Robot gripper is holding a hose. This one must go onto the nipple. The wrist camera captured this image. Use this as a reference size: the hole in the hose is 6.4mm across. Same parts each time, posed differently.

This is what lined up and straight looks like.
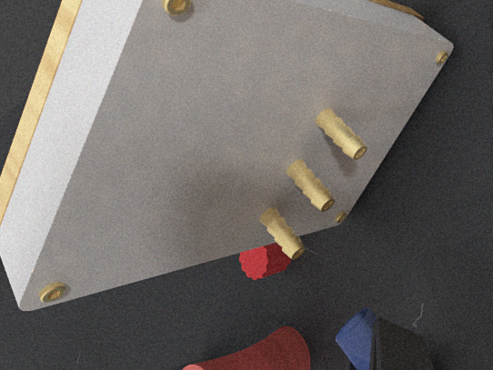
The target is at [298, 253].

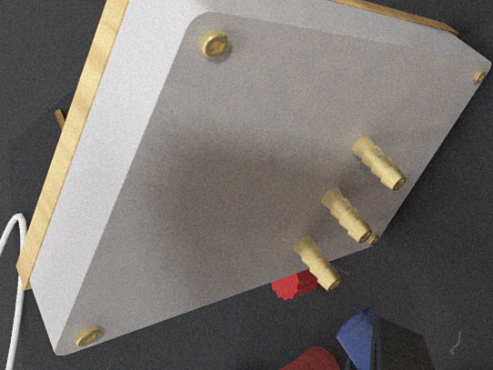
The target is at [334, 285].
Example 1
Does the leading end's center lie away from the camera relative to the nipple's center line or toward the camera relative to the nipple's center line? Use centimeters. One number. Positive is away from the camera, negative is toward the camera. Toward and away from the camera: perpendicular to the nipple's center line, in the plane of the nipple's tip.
-0.14

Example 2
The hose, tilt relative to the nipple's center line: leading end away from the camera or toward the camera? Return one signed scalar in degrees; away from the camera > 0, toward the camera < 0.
-1.6

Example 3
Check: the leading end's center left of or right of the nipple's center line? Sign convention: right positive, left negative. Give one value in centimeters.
-0.17

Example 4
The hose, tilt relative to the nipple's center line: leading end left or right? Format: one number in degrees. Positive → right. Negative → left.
1.9

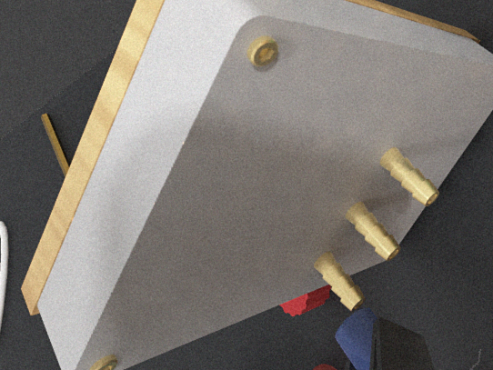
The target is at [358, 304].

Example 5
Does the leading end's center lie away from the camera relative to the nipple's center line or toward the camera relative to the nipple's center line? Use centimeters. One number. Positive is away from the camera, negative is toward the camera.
0.34

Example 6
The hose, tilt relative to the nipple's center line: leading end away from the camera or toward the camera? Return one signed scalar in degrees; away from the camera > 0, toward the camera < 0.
6.3

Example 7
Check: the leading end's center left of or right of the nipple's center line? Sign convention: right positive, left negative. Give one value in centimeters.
-0.39

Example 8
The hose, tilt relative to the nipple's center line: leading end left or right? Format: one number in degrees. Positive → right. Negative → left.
1.8

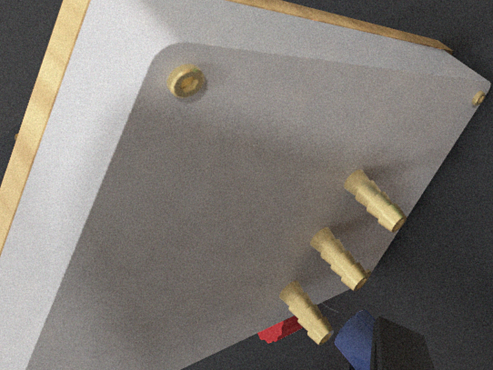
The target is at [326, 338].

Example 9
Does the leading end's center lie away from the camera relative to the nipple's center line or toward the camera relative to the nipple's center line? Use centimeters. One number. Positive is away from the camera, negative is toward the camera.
0.71

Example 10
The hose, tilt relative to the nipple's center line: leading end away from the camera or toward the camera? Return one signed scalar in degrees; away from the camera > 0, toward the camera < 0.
1.9

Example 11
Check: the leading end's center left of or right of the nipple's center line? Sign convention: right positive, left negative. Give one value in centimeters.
0.61

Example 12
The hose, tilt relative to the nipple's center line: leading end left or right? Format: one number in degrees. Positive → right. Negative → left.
-1.8

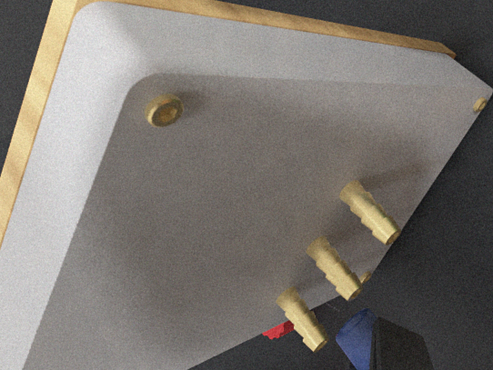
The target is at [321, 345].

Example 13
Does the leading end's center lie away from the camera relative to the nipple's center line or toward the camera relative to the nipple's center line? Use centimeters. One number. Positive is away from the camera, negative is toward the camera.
0.47

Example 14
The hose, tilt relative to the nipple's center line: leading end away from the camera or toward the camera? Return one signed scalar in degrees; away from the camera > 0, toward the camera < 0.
0.1

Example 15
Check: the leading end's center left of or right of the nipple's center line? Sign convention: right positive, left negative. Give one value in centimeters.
0.89

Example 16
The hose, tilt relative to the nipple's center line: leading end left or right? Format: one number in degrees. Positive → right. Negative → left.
0.1

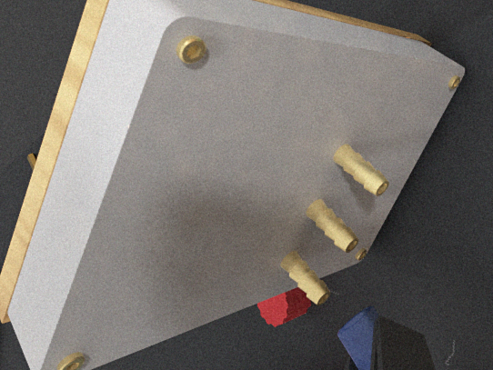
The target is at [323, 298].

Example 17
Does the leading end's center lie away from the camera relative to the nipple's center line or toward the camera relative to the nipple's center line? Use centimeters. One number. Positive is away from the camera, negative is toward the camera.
-0.20

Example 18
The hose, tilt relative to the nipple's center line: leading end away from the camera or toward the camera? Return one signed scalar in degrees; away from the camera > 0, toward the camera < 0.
-7.2

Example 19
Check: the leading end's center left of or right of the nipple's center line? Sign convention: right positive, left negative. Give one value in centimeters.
0.23

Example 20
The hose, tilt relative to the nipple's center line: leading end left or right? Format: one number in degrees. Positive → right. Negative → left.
8.7

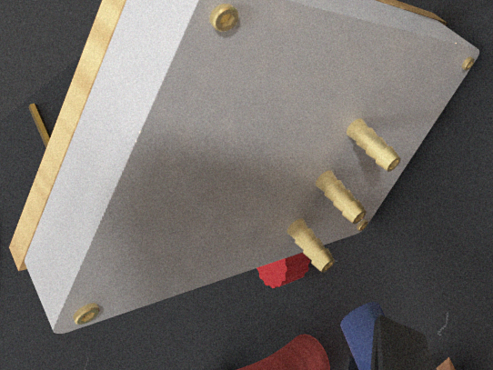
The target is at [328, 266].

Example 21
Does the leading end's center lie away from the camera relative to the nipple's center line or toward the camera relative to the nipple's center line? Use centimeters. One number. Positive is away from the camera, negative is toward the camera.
-0.03

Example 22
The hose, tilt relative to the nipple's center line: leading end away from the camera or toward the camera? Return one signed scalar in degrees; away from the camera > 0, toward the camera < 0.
5.9

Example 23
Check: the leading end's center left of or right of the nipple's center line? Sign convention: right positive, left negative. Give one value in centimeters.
-0.15

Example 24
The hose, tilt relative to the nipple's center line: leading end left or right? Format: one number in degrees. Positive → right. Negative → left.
14.1

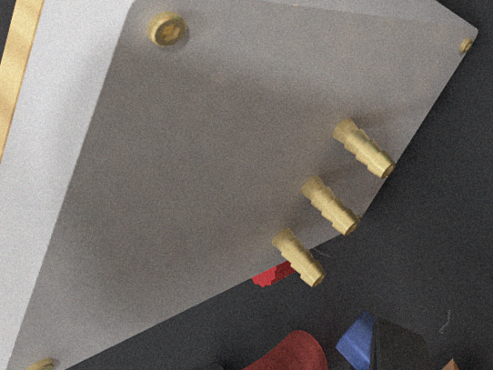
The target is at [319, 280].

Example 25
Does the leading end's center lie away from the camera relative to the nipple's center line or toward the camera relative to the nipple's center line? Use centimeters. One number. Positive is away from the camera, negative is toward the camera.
0.88

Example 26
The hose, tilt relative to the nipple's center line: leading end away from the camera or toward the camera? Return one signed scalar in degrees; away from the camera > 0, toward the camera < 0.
-5.4

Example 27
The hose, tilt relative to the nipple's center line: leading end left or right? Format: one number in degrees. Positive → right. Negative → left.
-3.6
